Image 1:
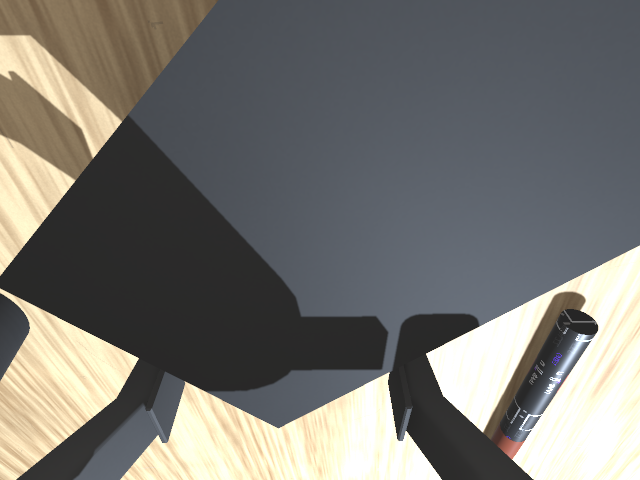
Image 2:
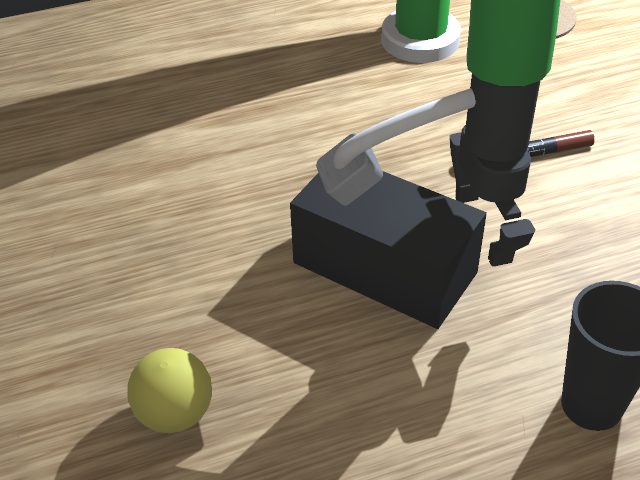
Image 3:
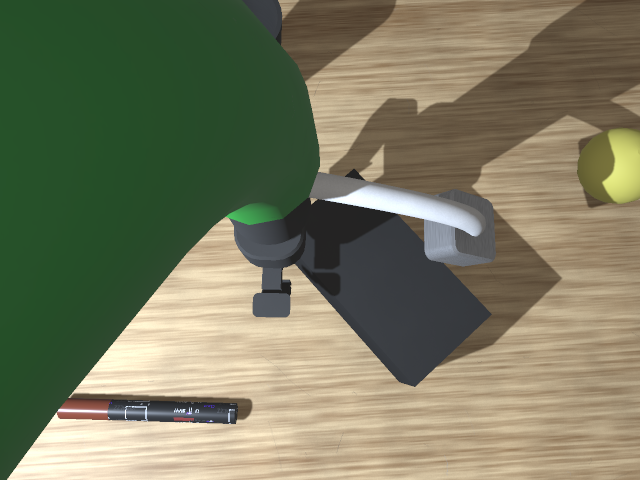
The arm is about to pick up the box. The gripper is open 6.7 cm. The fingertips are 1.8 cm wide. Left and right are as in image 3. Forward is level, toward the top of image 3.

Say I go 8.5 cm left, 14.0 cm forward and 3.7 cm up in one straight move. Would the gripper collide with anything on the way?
Yes.
